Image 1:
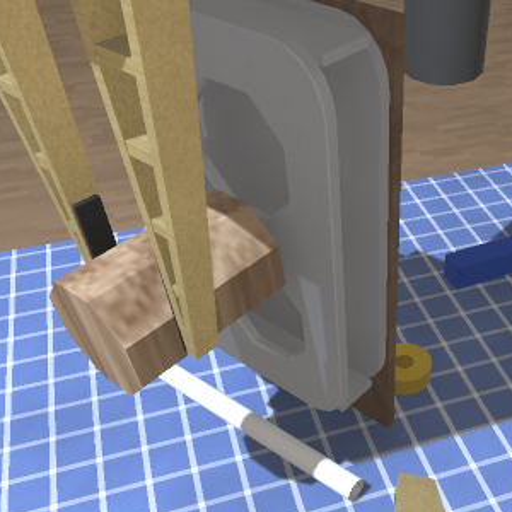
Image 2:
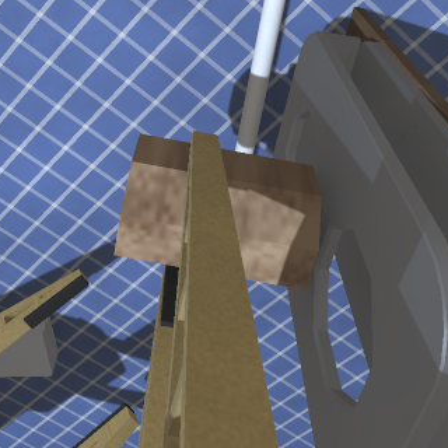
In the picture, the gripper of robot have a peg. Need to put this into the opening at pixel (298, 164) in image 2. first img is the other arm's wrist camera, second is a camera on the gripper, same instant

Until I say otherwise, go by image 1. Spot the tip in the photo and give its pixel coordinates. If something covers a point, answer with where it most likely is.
(243, 245)
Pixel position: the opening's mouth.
(261, 310)
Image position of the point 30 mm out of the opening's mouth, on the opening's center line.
(197, 356)
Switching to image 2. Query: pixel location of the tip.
(302, 225)
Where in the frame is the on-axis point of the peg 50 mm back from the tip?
(146, 197)
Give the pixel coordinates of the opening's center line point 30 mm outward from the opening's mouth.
(219, 152)
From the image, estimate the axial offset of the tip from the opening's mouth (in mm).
4.0 mm
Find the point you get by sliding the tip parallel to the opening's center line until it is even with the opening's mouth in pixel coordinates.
(314, 227)
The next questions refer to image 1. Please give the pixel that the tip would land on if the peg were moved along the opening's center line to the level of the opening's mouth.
(252, 240)
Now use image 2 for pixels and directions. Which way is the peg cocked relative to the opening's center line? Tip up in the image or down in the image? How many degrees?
Down, 2°
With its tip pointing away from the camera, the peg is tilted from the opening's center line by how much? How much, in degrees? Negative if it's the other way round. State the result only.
-1
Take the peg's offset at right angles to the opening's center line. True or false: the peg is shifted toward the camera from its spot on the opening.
True
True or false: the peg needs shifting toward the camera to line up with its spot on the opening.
False
